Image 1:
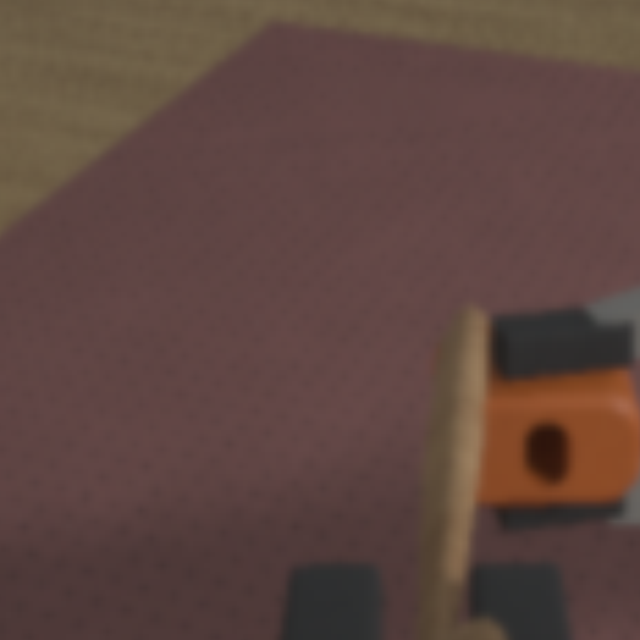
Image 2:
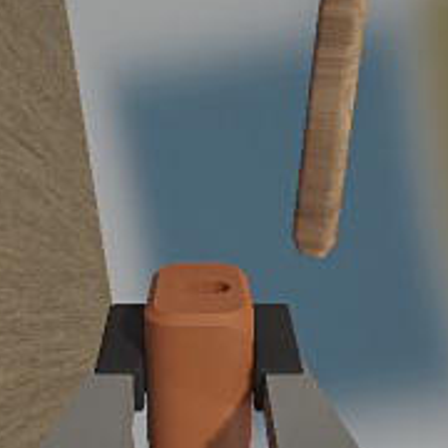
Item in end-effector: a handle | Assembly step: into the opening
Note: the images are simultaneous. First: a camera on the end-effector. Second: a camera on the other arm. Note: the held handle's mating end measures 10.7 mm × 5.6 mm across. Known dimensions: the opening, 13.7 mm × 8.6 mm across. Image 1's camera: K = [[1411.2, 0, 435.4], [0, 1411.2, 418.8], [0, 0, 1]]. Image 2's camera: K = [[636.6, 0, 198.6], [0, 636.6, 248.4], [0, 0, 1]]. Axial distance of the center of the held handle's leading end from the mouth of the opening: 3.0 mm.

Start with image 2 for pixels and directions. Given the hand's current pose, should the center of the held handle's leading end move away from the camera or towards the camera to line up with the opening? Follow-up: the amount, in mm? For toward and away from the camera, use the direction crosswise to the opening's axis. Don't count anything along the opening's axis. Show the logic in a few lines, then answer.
Image 2: leading end at (311, 254), opening at (199, 287)
Image 1: leading end at (463, 327), opening at (547, 455)
Let g be the gap along the axis, d the offset away from image 2's camera, and s the offset to the right in image 2
s ≈ 25.4 mm
In image 2 it looks 7.8 mm out along the axis: 0.94 g + 0.33 d - 0.03 s = 7.8
In image 1 it looks -10.4 mm across the axis (right is positive): -0.97 d + 0.26 s = -10.4
Solving: g = 3.0 mm, d = 17.5 mm
Answer: towards, 17.5 mm
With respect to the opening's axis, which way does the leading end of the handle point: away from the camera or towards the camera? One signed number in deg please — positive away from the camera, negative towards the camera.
-4
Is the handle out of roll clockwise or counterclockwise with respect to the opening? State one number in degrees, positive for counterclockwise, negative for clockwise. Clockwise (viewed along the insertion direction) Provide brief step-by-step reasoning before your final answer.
Across its leading end, its midline runs from (298, 252) to (323, 257)
Matched to the opening, that would run from (297, 253) to (324, 255)
So it's rolled about 32° clockwise
Answer: -32
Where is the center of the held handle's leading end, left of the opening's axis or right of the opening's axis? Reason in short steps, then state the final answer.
Leading end at (311, 254), opening at (199, 287)
Gap along the axis ≈ 3.0 mm
Pushed straight in, it lands at (310, 266)
Its miss has a component of 110.3 px right
Scale that way ≈ 4.34 px/mm
Offset = 110.3 / 4.34 = 25.4 mm
Answer: right
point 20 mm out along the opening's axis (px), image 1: (557, 509)
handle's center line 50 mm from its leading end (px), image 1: (453, 437)
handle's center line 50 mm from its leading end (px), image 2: (338, 38)
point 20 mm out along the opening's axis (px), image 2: (199, 197)
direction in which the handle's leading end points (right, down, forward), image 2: [-0.08, 0.97, 0.22]
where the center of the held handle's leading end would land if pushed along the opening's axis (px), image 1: (462, 320)
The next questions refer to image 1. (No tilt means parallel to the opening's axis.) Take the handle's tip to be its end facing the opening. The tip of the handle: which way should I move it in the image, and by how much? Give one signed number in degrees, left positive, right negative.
3°
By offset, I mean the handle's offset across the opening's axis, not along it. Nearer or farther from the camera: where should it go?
farther
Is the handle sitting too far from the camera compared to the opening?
No
